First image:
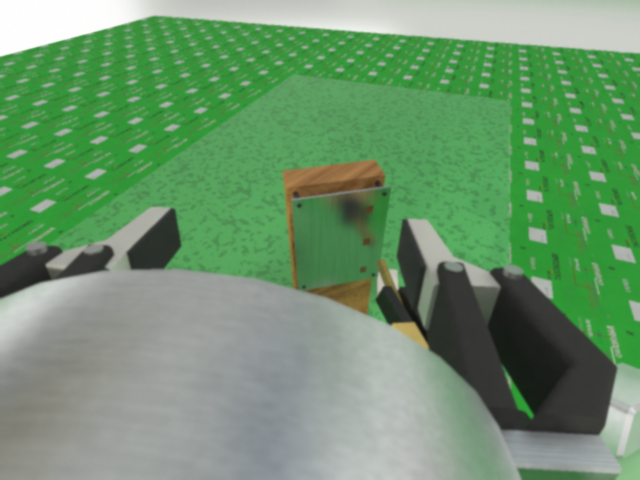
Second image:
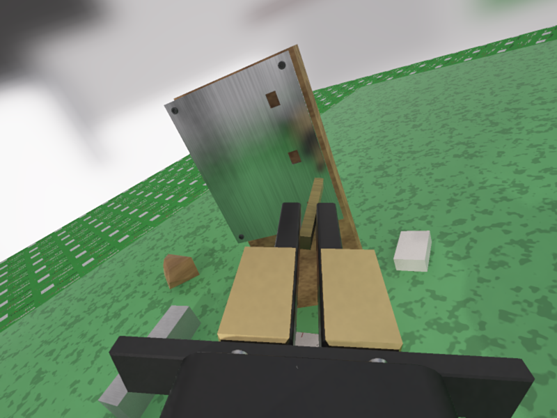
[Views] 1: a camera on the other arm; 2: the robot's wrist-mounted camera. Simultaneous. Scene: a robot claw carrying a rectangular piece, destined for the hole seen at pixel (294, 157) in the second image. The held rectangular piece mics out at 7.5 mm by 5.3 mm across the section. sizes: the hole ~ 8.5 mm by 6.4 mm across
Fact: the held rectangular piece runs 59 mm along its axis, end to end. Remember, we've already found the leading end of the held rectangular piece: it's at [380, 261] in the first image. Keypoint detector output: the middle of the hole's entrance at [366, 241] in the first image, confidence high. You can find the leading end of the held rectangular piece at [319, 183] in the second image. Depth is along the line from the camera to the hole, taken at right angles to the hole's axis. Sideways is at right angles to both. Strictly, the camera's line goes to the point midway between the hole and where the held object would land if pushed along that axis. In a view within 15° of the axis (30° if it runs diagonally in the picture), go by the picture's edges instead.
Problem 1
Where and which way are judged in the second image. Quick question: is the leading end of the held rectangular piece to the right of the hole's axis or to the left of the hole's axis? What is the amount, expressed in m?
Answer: right, 0.0180 m
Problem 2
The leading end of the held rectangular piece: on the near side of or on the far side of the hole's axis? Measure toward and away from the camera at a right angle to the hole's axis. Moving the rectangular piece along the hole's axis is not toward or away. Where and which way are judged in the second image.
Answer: far side
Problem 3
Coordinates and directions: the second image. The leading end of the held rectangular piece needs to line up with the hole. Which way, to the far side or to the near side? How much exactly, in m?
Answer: near side, 0.0090 m
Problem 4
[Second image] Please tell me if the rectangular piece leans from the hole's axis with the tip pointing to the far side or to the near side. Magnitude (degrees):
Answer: near side, 2°
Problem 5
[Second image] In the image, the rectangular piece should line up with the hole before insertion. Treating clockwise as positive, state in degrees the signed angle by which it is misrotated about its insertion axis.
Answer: +19°
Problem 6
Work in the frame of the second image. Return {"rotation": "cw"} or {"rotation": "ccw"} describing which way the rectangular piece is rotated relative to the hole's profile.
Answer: {"rotation": "cw"}
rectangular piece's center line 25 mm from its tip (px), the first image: [388, 281]
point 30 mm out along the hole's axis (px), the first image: [376, 264]
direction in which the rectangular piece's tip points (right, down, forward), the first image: [-0.15, -0.66, 0.74]
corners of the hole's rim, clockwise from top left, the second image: [287, 152], [297, 149], [301, 161], [292, 164]
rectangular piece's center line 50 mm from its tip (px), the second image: [307, 231]
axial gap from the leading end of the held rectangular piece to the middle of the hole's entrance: 0.0127 m
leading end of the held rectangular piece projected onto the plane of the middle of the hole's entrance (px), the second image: [319, 175]
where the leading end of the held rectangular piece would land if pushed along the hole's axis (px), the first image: [376, 252]
